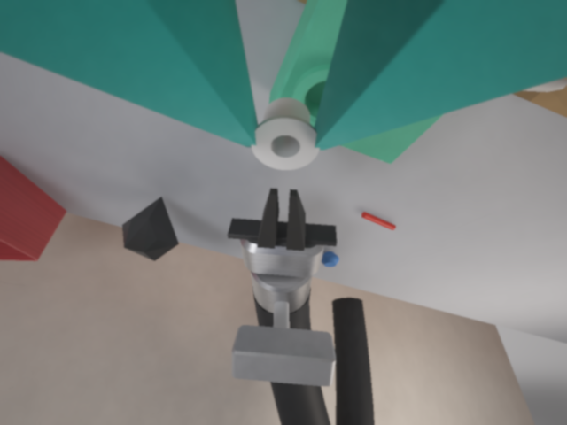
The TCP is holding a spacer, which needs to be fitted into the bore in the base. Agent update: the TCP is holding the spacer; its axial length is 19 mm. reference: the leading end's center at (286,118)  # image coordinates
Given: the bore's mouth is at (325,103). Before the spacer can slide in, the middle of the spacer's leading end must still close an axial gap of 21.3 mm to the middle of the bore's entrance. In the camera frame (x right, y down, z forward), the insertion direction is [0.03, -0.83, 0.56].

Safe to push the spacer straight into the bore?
No. Shift the spacer 19 mm to the right and 8 mm further from the camera. Then push it straight in.
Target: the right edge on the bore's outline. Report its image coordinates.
(346,101)
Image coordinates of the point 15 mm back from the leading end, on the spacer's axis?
(285,140)
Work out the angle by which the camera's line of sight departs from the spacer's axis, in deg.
38°
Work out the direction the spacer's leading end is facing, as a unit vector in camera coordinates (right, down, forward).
[0.04, -0.84, 0.54]
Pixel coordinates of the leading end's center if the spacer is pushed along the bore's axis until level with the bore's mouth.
(287,92)
